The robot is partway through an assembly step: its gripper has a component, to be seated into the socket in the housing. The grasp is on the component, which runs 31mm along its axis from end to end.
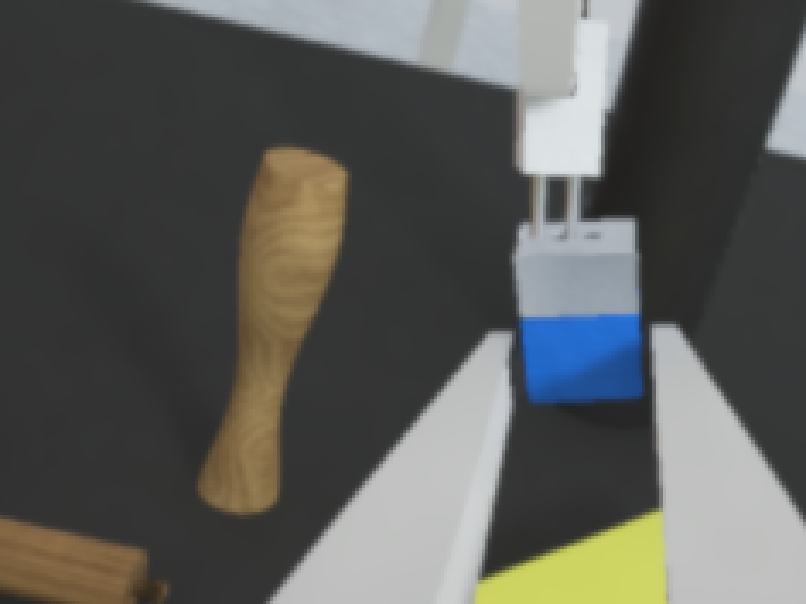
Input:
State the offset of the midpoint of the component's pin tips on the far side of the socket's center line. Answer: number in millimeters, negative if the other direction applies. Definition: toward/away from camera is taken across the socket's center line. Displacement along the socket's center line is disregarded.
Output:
-7.1
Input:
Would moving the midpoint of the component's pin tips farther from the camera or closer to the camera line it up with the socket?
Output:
farther
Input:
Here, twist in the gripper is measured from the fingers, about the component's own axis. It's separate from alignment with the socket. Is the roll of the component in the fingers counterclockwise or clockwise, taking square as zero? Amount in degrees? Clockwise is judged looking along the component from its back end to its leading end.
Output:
Unclear from this view: probably between 8° counterclockwise and 42° counterclockwise. A closer look or another angle would help.
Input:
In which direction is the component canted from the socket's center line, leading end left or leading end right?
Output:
left
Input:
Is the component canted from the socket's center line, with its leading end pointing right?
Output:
no
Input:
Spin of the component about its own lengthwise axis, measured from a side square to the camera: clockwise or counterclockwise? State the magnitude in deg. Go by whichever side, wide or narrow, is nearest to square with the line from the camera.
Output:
Unclear from this view: somewhere between 1° counterclockwise and 35° counterclockwise. A closer look or another angle would help.
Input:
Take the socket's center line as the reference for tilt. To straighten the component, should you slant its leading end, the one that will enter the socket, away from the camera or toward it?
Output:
away
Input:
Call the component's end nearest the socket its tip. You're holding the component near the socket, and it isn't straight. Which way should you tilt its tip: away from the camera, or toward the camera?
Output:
away
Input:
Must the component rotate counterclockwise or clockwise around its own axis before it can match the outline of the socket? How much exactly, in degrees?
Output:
Hard to tell from this view: somewhere between 29° clockwise and 5° counterclockwise. A closer look or another angle would help.
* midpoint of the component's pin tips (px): [554, 237]
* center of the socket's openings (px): [576, 236]
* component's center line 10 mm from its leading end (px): [557, 169]
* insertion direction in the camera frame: [0.04, 0.86, 0.51]
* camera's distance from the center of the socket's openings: 17.8 cm
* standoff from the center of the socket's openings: 2.7 mm
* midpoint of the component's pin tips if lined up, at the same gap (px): [574, 219]
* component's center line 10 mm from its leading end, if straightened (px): [548, 172]
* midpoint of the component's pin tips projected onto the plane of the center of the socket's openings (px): [555, 254]
